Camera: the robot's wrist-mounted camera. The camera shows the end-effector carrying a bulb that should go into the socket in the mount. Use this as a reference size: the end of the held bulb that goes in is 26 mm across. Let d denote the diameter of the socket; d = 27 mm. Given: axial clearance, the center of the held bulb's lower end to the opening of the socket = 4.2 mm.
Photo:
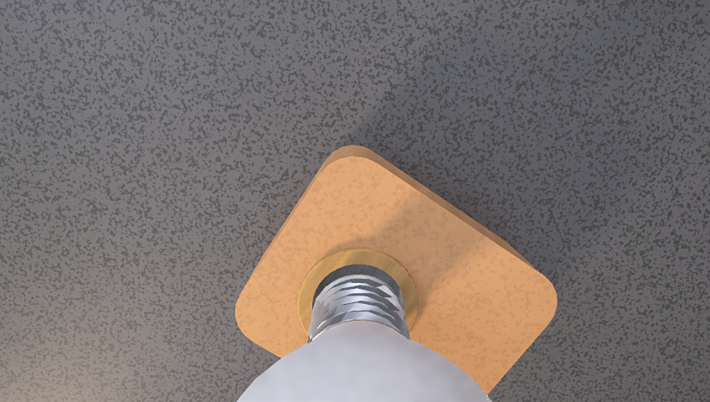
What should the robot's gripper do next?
It's lined up and straight, so guide it straight in.
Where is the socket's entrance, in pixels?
(358, 306)
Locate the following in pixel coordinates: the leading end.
(358, 313)
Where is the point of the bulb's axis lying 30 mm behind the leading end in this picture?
(360, 385)
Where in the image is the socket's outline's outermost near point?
(356, 264)
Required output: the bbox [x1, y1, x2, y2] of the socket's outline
[312, 264, 404, 347]
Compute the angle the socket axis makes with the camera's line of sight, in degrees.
28°
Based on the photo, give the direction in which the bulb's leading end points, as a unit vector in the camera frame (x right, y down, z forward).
[-0.01, -0.23, 0.97]
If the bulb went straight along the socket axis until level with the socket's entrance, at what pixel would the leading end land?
(357, 306)
